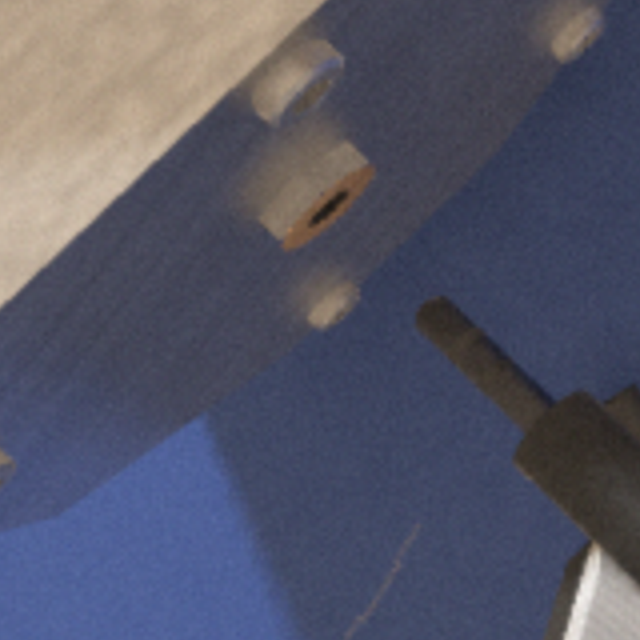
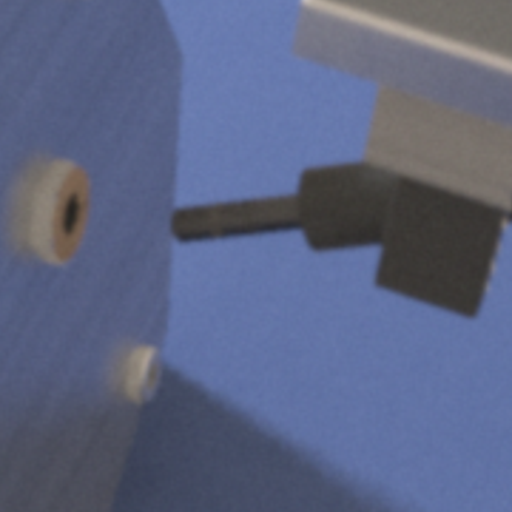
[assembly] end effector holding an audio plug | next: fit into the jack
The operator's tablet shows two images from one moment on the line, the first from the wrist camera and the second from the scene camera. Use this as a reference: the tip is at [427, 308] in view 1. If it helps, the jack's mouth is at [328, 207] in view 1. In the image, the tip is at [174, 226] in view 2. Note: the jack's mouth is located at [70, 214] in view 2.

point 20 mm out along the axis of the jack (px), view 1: [513, 390]
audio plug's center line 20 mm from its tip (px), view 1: [605, 479]
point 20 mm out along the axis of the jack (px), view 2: [264, 248]
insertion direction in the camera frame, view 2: [-0.94, -0.16, 0.29]
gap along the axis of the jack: 11 mm
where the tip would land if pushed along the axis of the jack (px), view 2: [70, 207]
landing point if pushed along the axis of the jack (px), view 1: [325, 207]
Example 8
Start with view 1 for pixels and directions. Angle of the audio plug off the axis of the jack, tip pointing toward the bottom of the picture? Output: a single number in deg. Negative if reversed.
1
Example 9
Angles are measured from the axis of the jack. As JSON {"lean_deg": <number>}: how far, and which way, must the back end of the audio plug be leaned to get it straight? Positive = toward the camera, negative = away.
{"lean_deg": -16}
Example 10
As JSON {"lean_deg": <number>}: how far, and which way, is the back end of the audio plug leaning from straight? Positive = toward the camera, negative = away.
{"lean_deg": 16}
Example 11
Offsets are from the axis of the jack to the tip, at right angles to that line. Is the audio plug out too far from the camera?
No
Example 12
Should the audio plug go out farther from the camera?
Yes
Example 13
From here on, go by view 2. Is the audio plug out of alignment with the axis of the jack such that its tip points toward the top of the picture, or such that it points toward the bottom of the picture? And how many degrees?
down, 15°
